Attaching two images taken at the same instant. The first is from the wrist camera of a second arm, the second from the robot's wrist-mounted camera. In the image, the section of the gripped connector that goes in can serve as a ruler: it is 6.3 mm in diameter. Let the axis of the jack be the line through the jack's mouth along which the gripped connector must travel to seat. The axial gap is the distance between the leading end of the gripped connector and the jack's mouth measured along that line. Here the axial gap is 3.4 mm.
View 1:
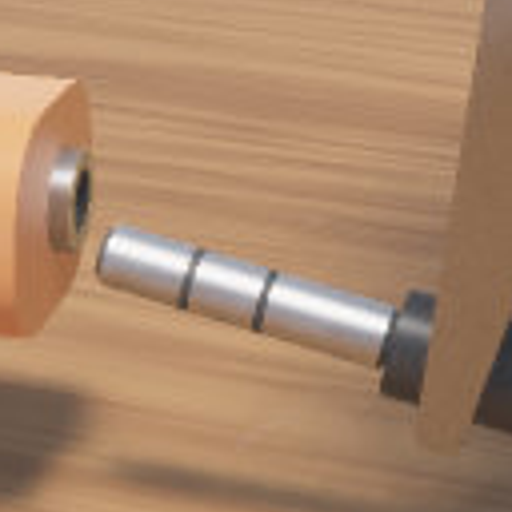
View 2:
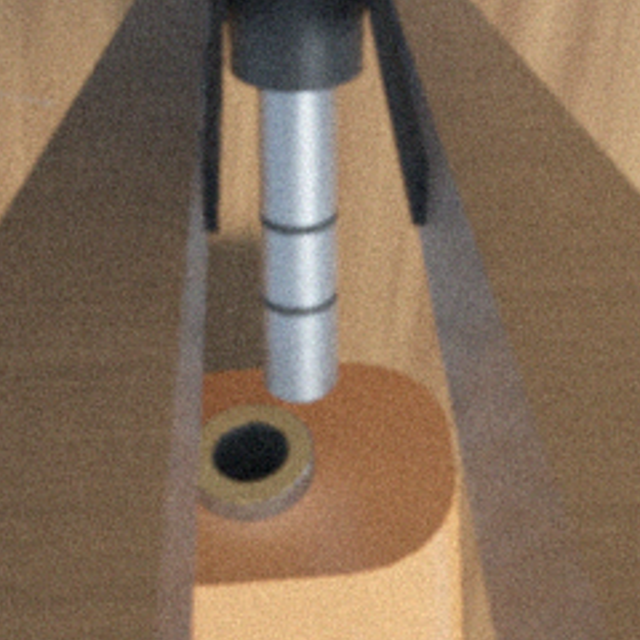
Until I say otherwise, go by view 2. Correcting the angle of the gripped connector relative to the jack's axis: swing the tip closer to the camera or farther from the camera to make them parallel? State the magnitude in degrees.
Farther, 10 degrees
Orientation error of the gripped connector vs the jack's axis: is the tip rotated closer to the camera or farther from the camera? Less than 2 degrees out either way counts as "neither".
Closer
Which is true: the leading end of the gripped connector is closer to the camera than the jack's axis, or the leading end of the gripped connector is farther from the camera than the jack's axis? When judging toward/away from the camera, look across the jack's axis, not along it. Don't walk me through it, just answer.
Farther
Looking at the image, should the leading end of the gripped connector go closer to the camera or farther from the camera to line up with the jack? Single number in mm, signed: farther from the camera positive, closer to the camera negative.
-3.2
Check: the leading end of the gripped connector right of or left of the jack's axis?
Right
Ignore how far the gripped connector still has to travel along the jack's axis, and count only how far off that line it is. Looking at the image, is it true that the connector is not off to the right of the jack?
No
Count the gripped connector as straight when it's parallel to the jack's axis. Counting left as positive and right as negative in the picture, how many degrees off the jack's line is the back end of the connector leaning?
-5°
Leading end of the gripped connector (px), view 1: (103, 252)
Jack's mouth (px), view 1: (81, 200)
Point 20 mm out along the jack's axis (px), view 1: (279, 220)
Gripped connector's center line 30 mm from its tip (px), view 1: (395, 341)
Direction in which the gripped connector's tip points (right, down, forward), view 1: [-0.94, -0.28, 0.18]
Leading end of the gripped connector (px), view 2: (300, 386)
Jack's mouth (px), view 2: (250, 452)
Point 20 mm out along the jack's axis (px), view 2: (226, 272)
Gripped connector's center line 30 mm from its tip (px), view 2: (296, 64)
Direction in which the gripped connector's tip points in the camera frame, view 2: [0.00, 0.94, 0.34]
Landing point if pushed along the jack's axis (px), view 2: (303, 414)
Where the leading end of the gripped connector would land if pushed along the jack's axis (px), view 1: (69, 248)
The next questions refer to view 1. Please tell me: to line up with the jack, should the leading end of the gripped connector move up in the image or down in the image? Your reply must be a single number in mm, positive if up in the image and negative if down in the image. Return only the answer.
4.9
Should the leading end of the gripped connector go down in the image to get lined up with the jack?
No
